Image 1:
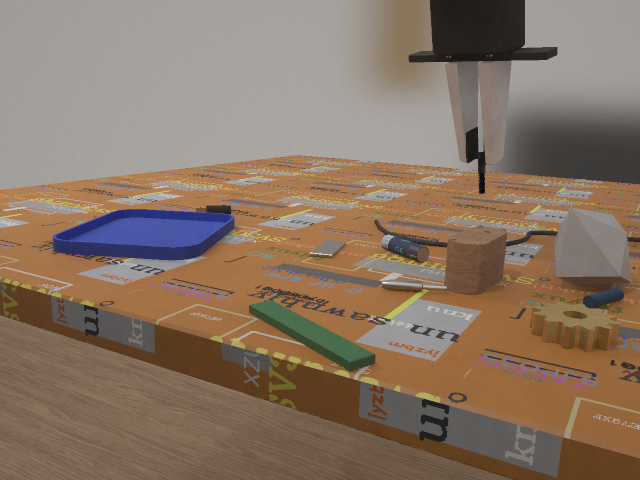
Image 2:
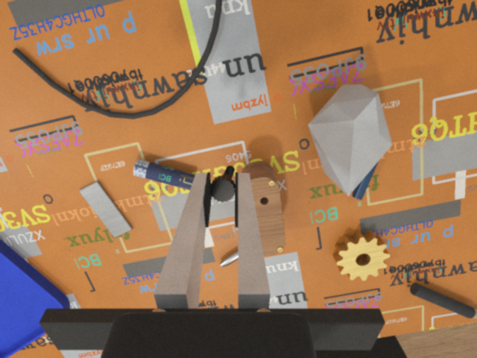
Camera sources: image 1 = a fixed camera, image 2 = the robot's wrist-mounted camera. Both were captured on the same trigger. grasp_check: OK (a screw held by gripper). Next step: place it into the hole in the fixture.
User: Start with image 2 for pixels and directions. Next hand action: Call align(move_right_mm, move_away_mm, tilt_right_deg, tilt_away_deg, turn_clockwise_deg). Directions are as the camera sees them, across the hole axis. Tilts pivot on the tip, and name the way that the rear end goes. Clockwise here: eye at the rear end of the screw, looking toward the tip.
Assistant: align(22.3, 36.4, 6, 1, 0)
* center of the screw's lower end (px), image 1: (481, 193)
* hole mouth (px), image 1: (487, 231)
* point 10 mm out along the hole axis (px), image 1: (488, 219)
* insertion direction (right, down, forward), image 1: [-0.03, 0.97, 0.23]
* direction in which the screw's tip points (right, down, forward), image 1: [0.05, 0.99, 0.15]
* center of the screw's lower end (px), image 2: (230, 169)
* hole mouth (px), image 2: (264, 201)
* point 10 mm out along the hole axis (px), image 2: (265, 206)
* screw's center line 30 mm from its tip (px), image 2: (223, 187)
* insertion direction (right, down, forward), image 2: [0.00, -0.37, 0.93]
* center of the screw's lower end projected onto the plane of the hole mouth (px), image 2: (231, 158)
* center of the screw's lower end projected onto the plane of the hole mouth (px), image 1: (479, 221)
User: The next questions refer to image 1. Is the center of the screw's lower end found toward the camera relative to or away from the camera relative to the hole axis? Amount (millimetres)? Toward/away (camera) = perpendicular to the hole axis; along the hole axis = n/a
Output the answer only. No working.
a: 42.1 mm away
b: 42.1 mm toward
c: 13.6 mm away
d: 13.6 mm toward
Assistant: a
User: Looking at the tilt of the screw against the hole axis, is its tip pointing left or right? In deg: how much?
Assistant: right, 6 degrees
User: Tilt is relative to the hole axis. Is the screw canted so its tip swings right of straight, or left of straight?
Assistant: Right
